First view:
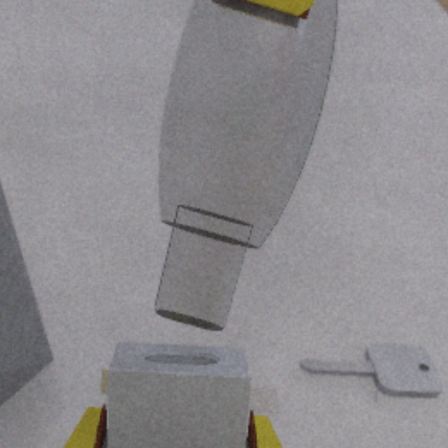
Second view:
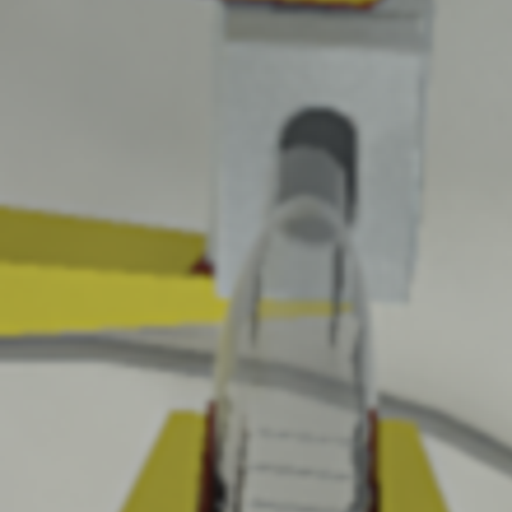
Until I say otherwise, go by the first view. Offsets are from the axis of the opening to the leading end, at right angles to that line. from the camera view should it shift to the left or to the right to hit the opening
to the left
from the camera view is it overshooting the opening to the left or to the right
to the right
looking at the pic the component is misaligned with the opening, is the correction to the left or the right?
to the left
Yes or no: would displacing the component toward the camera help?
No
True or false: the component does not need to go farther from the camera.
False
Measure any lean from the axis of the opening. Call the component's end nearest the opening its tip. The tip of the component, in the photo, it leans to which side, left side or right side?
left
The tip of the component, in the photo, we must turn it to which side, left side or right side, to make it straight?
right
